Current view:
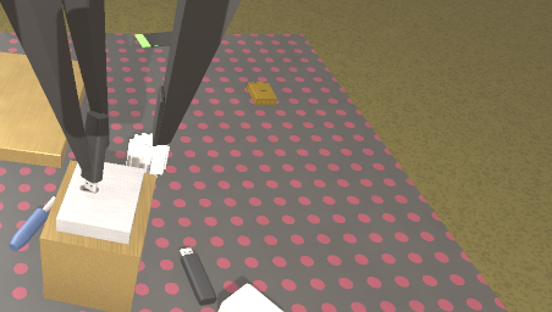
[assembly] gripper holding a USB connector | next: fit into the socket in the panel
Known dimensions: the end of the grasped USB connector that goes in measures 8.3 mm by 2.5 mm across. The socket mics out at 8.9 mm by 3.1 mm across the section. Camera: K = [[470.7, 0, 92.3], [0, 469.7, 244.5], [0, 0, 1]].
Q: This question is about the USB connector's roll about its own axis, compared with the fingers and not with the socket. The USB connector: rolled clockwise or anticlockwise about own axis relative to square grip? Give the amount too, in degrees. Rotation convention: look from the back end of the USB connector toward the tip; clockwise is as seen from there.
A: Can't tell exactly from this view: somewhere between 22° clockwise and 6° anticlockwise. I'd look again from closer, or from another side.
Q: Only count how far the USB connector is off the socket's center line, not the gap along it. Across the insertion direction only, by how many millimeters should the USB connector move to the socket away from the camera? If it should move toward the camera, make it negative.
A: +3.6 mm
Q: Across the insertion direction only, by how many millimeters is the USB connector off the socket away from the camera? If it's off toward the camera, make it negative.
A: -3.6 mm
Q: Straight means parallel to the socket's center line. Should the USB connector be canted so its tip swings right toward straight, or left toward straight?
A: Right
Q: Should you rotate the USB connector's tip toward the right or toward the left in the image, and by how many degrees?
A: Toward the right, 3°
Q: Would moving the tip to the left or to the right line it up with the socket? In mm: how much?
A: 0.5 mm left
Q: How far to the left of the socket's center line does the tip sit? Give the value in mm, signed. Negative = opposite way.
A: -0.5
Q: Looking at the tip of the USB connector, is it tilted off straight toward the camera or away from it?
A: Toward
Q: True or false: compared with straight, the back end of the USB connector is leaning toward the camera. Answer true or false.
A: false
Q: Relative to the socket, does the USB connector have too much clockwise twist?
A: Yes.
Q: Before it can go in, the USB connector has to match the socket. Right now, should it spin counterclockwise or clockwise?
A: counterclockwise
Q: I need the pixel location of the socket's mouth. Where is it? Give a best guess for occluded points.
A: (89, 188)
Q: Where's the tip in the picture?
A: (90, 189)
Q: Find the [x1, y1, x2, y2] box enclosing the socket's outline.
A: [81, 186, 97, 191]
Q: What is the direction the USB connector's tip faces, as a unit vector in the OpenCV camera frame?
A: [-0.09, 0.79, 0.61]
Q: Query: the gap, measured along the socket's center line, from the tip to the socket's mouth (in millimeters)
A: 3.2
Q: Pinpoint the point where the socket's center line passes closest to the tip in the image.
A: (89, 184)
